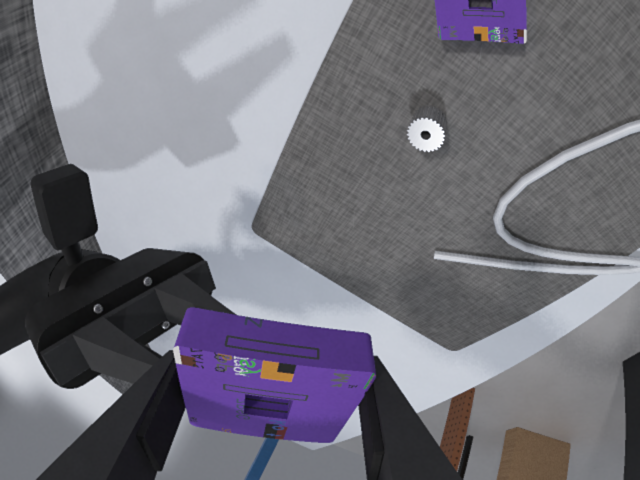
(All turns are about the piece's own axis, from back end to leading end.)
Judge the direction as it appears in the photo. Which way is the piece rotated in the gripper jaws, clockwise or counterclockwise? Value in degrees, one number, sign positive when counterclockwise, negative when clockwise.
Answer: -11
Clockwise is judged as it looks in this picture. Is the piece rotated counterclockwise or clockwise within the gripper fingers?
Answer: Clockwise
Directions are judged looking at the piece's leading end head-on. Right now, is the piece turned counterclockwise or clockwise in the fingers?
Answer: Counterclockwise
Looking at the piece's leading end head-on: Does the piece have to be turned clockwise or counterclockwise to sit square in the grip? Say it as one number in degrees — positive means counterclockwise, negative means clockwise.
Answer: -11
